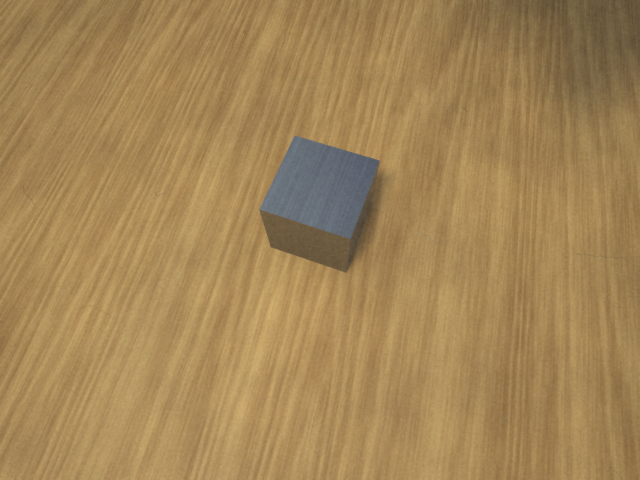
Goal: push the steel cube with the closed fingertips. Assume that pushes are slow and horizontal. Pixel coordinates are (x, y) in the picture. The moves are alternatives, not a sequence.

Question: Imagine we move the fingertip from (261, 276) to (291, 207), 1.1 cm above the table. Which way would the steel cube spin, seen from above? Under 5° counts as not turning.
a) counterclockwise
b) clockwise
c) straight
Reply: b

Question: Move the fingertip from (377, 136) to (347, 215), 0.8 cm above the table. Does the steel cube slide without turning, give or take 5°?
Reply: No

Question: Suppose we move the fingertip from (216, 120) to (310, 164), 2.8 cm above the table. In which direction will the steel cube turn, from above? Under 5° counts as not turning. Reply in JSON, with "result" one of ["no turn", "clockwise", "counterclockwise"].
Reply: {"result": "clockwise"}

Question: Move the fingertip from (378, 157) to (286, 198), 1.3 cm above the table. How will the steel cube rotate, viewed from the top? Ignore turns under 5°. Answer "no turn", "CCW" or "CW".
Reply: CCW

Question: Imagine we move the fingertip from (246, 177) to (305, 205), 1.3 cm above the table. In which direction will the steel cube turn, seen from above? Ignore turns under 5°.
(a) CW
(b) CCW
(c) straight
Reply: c

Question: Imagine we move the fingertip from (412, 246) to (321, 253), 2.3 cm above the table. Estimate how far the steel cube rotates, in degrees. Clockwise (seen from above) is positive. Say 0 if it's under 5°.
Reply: 38
